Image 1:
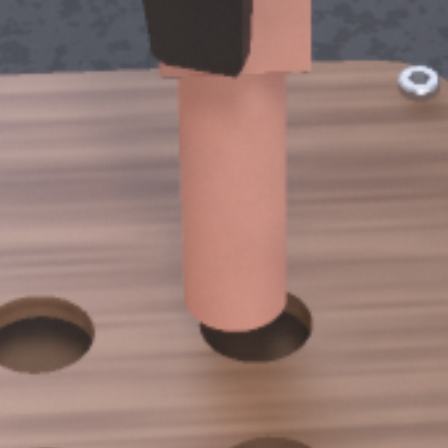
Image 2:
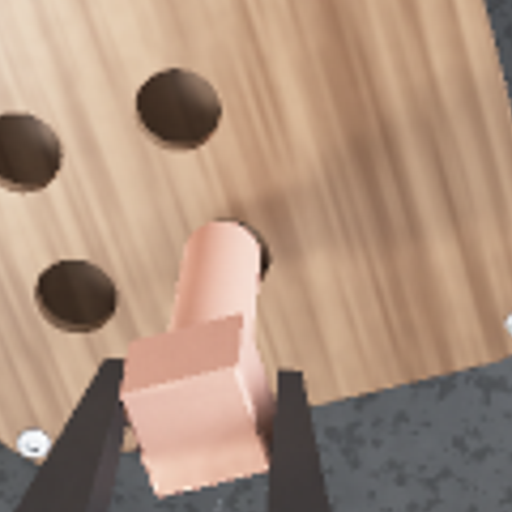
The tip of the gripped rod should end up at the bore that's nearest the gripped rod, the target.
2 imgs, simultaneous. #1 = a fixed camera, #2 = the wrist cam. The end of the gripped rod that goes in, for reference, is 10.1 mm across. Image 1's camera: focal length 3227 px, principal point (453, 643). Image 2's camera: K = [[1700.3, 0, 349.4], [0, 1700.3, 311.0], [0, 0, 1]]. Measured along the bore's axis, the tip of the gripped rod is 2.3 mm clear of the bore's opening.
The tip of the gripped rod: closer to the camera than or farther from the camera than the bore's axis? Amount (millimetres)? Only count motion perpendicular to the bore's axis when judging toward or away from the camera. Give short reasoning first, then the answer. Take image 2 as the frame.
Image 2: tip at (222, 252), bore at (228, 257)
Image 1: tip at (235, 306), bore at (256, 323)
Let g be the gap along the axis, d the offset away from image 2's camera, and s the offset to the right in image 2
s ≈ -0.8 mm
In image 2 it looks -0.6 mm out along the axis: 0.43 g + 0.91 d = -0.6
In image 1 it looks 1.7 mm out along the axis: 0.73 g - 0.26 d + 0.62 s = 1.7
Solving: g = 2.4 mm, d = -1.8 mm
=> closer, 1.8 mm

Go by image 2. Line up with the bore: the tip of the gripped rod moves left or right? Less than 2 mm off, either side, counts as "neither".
neither

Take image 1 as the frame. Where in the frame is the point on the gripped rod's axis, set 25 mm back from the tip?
(232, 106)

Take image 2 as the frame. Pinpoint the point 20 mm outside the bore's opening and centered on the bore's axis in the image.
(217, 325)

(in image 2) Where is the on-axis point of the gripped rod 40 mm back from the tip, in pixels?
(201, 403)

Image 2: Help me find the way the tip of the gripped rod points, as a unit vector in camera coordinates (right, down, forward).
[-0.01, -0.45, 0.89]

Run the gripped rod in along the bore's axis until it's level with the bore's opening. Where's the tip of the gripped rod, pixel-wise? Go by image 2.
(224, 244)

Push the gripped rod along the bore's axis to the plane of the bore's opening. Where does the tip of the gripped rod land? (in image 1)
(236, 324)
